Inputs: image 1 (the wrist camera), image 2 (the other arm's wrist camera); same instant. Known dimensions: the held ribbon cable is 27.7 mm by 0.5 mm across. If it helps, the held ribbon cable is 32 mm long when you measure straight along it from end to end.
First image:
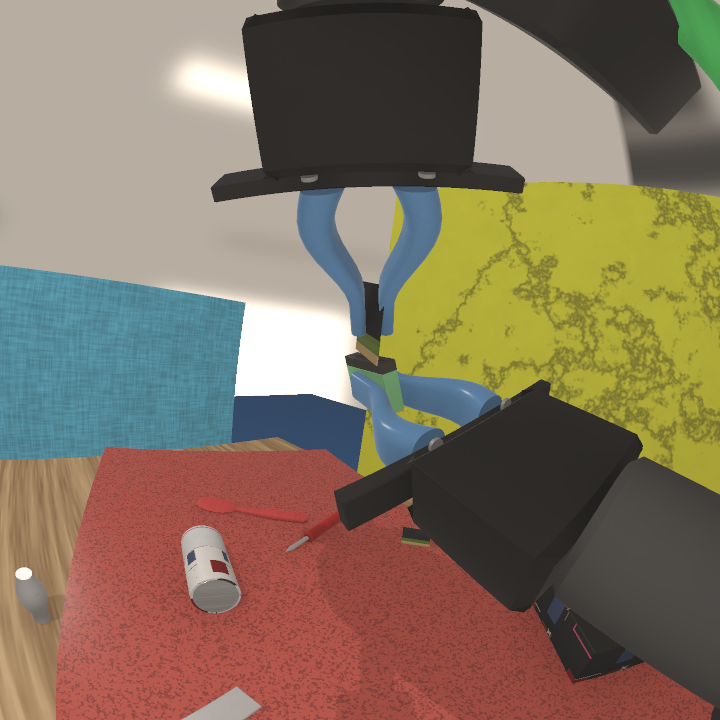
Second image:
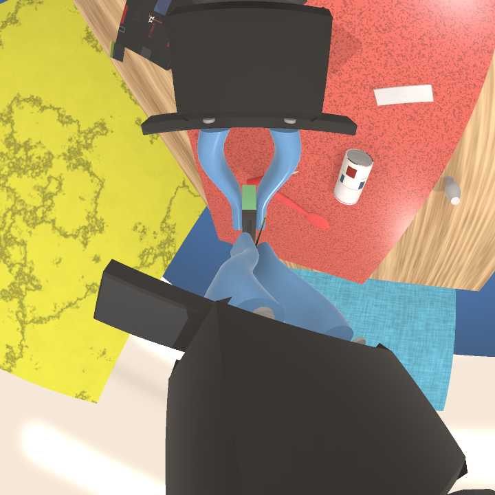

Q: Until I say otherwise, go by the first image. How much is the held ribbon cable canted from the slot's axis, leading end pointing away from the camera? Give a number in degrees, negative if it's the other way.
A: +2
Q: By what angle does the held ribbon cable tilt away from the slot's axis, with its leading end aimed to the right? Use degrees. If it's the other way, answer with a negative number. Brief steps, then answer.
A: Leading end at (365, 356)
30 mm back along its center line: (373, 287)
If it were straight, that would be at (351, 288)
The difference has a component of 21.7 px to the right
At about 2.39 px/mm, that's 21.7 / 2.39 = 9.1 mm
Its tail end leans asin(9.1 / 30) = 18° that way, so its leading end points to the left
=> -18
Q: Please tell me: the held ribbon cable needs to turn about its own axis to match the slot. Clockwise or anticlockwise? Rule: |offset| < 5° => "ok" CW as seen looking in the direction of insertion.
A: anticlockwise
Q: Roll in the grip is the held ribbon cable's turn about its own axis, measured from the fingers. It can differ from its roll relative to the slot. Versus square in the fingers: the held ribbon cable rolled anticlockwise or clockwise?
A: anticlockwise
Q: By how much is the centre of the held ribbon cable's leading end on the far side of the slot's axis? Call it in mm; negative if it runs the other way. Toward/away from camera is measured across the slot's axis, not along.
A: -11.4
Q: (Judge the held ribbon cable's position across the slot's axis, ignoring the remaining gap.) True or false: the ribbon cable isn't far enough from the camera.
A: True
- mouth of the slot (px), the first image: (367, 357)
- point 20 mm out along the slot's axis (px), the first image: (358, 315)
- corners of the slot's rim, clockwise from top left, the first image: (352, 354), (355, 353), (385, 359), (382, 361)
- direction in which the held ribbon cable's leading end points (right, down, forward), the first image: [-0.10, 0.96, 0.26]
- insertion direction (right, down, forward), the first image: [0.21, 0.95, 0.22]
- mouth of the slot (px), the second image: (249, 235)
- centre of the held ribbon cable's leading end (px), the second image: (260, 230)
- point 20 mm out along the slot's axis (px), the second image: (249, 266)
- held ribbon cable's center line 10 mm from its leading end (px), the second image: (255, 243)
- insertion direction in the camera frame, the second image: [0.00, -0.87, 0.50]
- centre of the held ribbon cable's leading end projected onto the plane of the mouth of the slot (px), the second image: (260, 225)
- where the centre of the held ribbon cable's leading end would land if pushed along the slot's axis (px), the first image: (367, 363)
